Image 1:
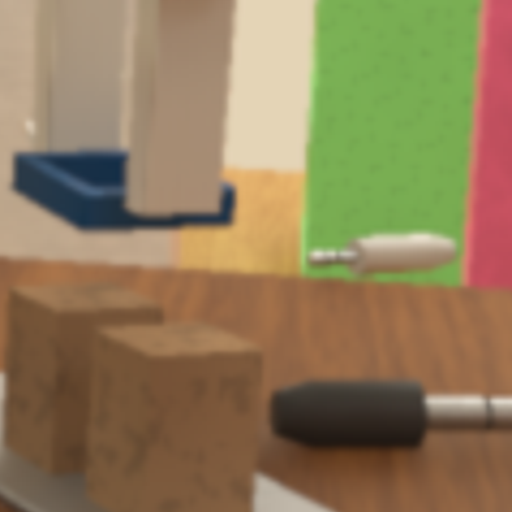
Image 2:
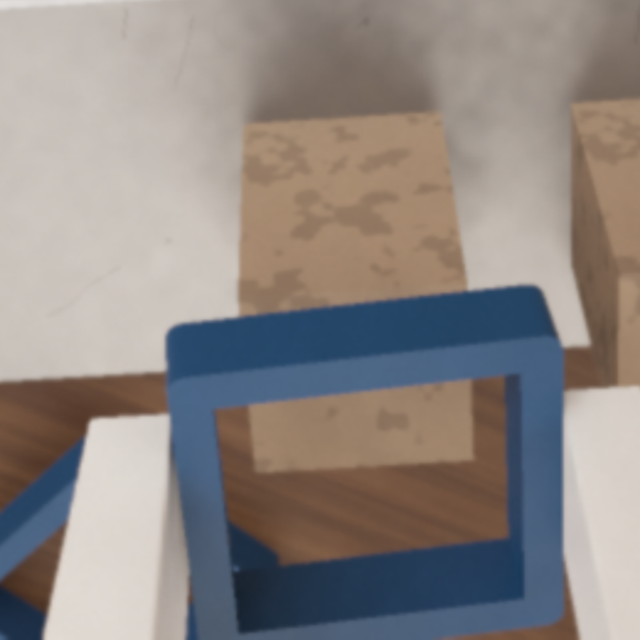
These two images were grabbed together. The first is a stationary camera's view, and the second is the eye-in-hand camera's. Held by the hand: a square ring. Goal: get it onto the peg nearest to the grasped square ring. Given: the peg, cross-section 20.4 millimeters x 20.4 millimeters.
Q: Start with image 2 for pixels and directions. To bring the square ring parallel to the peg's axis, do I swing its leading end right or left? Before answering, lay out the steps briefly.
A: Leading end at (364, 448)
10 mm back along its center line: (380, 539)
If it were straight, that would be at (370, 540)
The difference has a component of 10.8 px right
At about 13.12 px/mm, that's 10.8 / 13.12 = 0.8 mm
Its rear end leans asin(0.8 / 10) = 5° that way, so its leading end points left
Answer: Right
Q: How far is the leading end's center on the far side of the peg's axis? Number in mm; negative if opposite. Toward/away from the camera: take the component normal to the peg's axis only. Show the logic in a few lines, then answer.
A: Image 2: leading end at (364, 448), peg at (358, 381)
Image 1: leading end at (120, 207), peg at (85, 296)
Let g be the gap along the axis, d the offset away from image 2's camera, and s the offset to the right in image 2
s ≈ 0.1 mm
In image 2 it looks 5.3 mm out along the axis: 0.65 g + 0.76 d = 5.3
In image 1 it looks 15.6 mm out along the axis: 0.98 g - 0.09 d - 0.18 s = 15.6
Solving: g = 15.4 mm, d = -6.2 mm
Answer: -6.2
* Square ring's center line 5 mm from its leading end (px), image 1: (123, 180)
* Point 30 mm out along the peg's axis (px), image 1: (93, 125)
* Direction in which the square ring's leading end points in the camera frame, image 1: [-0.07, 0.97, 0.23]
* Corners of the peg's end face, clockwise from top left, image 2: (237, 297), (467, 283), (473, 460), (255, 473)
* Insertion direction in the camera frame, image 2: [-0.01, -0.44, 0.90]
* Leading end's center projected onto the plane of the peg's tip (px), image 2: (356, 326)
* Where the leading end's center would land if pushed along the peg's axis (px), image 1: (116, 294)
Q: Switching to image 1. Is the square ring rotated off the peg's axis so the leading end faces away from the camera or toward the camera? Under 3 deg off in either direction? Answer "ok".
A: Away
